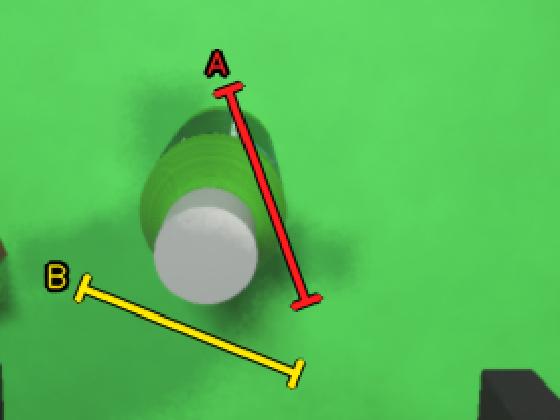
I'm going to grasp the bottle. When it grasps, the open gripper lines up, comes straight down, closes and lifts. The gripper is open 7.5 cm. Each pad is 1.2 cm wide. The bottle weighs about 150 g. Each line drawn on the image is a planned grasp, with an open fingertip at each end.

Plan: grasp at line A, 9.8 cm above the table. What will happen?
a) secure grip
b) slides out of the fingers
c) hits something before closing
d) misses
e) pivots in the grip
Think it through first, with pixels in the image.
Open fingertips: [228, 90] and [306, 302]
Way in: clear.
The fingers overlap it by 3.1 cm from their tips.
They meet a corner or a slope.
That's too steep for friction to hold.
Answer: b
